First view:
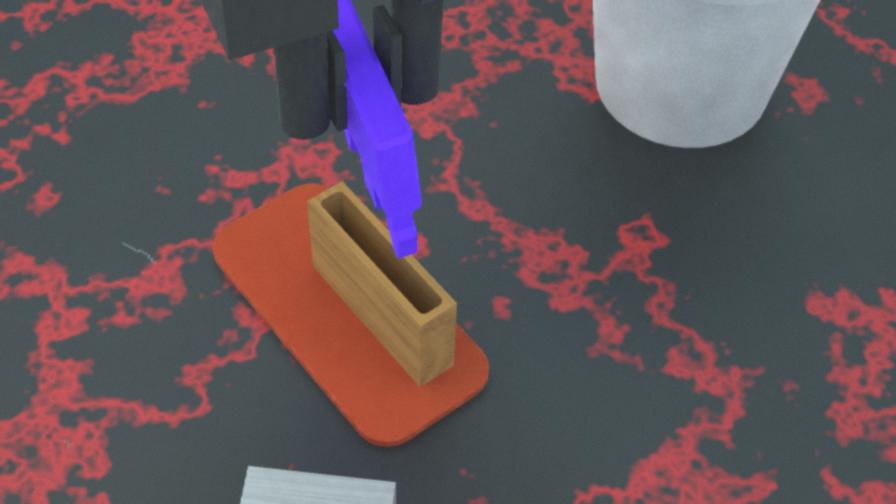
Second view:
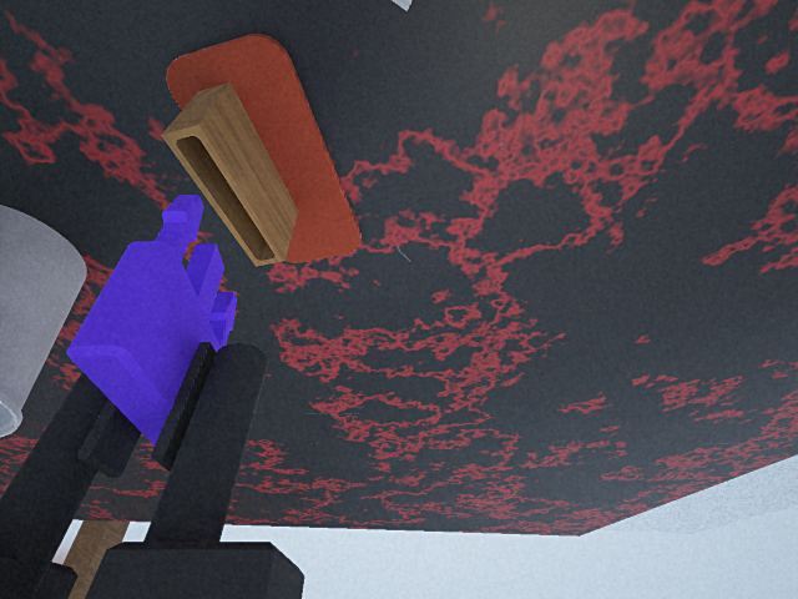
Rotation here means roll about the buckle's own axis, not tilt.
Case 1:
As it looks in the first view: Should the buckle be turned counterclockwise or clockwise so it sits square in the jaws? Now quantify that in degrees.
3 degrees counterclockwise
